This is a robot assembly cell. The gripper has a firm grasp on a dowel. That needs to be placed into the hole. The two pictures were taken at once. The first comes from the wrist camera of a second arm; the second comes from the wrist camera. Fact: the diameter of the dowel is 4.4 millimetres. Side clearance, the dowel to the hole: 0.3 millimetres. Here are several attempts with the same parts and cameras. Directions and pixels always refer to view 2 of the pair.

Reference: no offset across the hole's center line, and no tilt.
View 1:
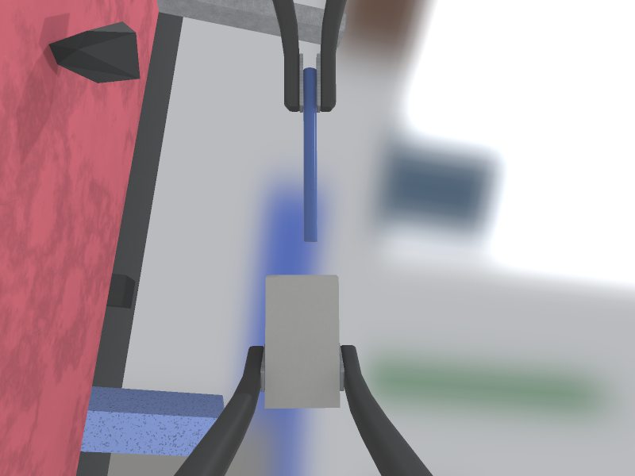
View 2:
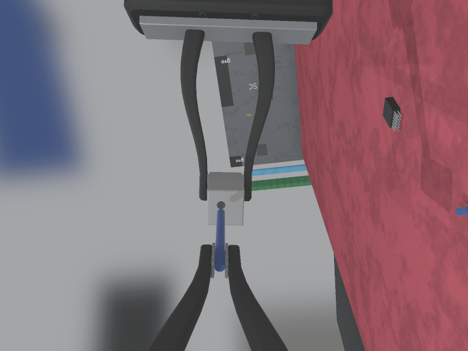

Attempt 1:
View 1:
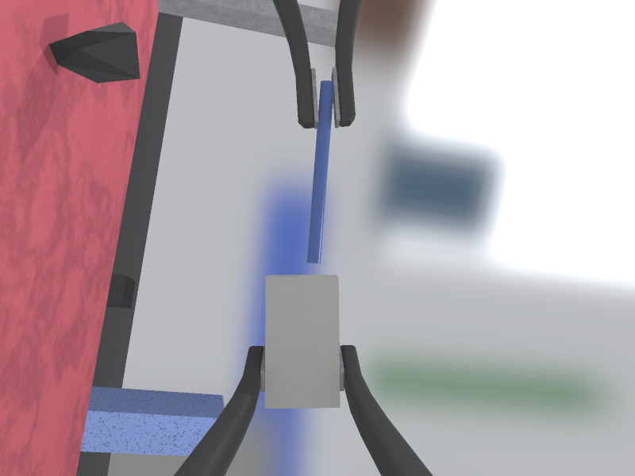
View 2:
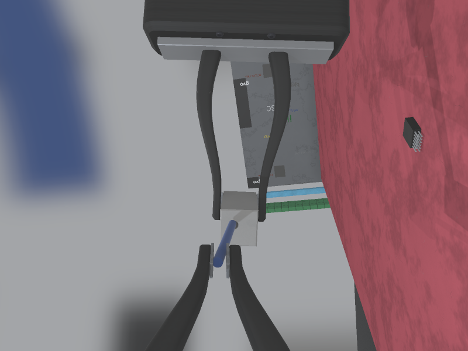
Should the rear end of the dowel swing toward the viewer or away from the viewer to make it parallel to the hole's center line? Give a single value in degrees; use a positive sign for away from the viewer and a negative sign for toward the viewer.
+4.7

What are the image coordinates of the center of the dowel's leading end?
[232, 223]

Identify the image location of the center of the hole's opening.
[234, 225]

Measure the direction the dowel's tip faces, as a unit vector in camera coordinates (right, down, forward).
[0.10, -0.14, 0.98]

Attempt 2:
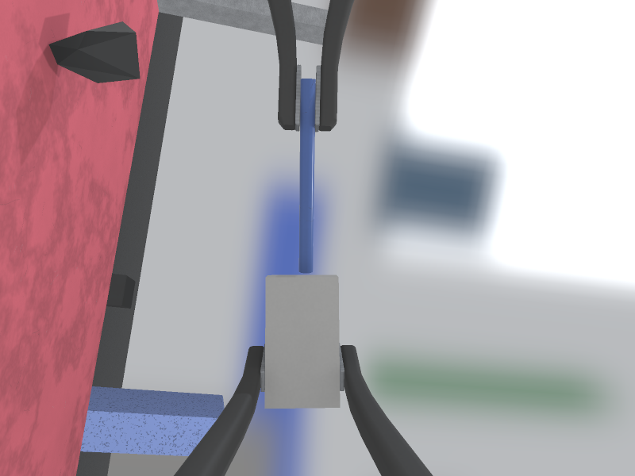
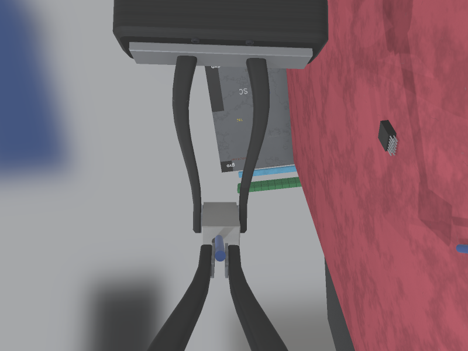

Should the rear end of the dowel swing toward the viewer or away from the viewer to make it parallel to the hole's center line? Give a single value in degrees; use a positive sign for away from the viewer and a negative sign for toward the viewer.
+20.0

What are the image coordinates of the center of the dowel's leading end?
[218, 238]

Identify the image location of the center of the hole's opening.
[216, 241]

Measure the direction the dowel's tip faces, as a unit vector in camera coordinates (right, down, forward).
[-0.05, 0.06, 1.00]

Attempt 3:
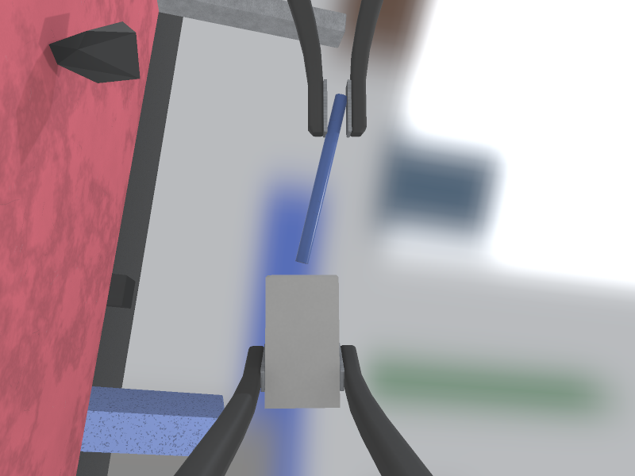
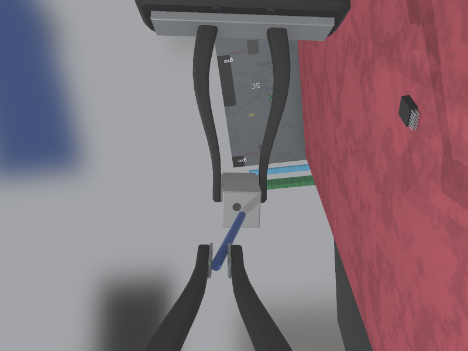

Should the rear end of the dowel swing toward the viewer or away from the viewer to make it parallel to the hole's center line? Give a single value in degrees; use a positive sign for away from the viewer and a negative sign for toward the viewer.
+2.9

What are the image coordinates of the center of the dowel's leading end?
[242, 215]

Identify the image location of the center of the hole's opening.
[236, 207]

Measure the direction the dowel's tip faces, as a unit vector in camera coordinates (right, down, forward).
[0.21, -0.26, 0.94]

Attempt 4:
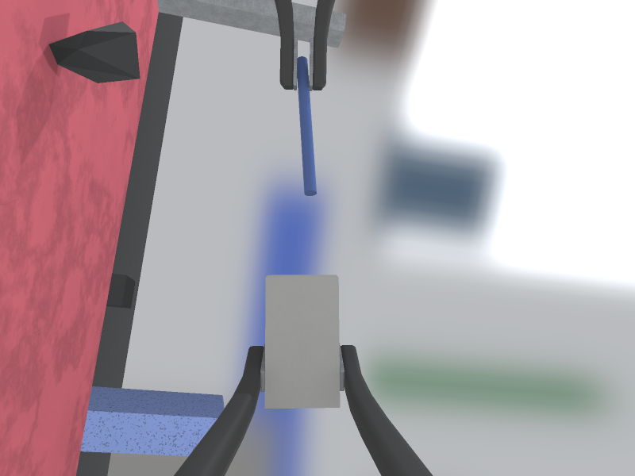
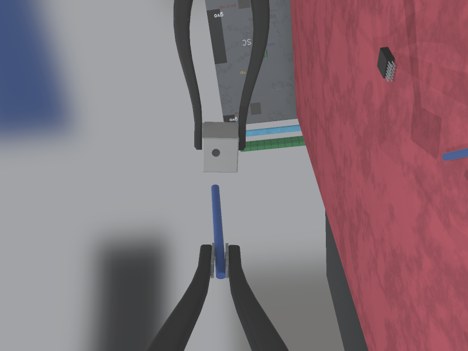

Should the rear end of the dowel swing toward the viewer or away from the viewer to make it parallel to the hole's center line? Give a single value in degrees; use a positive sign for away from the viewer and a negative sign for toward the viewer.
-14.8

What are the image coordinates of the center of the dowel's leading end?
[215, 187]

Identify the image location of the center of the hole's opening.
[215, 152]

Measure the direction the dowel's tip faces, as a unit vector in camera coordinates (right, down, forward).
[-0.08, -0.61, 0.79]

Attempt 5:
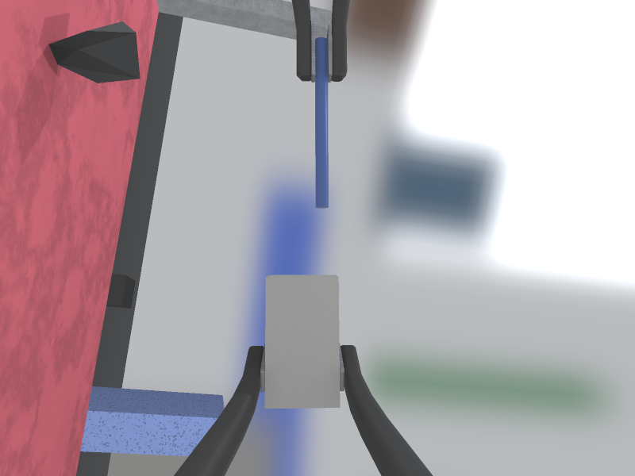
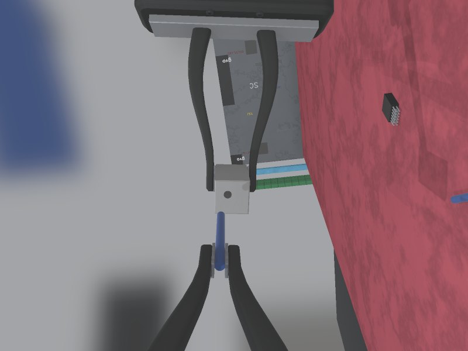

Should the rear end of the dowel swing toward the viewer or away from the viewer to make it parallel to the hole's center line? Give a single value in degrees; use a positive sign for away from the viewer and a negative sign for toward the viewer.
+2.0

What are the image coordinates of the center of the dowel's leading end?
[220, 215]

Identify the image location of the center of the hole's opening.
[227, 194]

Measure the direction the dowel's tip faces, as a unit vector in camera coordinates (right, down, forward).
[-0.03, -0.25, 0.97]
